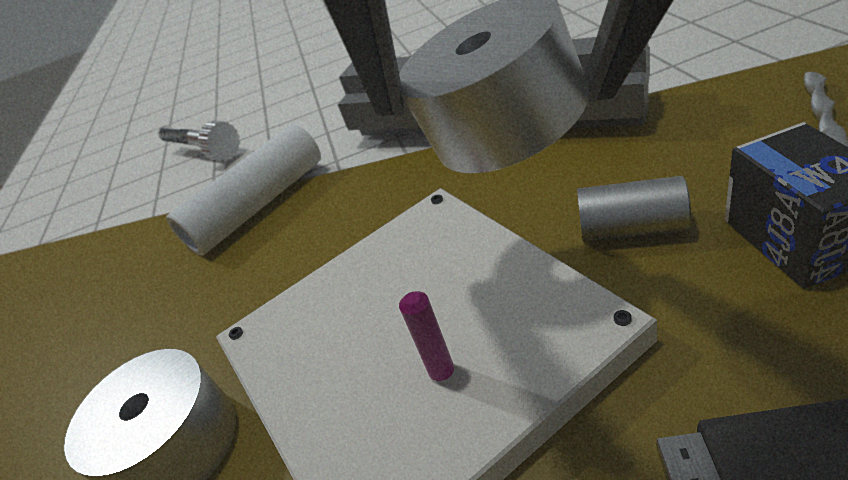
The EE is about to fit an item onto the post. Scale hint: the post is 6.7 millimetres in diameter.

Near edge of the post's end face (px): (412, 304)
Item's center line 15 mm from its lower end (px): (482, 62)
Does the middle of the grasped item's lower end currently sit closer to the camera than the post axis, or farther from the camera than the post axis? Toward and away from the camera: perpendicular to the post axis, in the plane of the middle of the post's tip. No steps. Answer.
Farther
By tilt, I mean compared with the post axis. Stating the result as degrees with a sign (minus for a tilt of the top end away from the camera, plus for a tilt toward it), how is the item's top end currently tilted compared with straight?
-2.6°
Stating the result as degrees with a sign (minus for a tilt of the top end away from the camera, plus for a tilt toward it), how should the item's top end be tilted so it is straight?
+2.6°
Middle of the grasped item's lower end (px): (509, 119)
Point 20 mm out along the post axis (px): (383, 228)
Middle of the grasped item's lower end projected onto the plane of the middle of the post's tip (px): (522, 188)
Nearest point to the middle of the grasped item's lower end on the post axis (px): (384, 230)
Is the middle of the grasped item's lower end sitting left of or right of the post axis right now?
Right
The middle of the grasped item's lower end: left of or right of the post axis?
Right
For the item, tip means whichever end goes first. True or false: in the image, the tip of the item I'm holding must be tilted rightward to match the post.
False
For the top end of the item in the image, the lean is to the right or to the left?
left
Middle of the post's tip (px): (411, 297)
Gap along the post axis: 19.5 mm
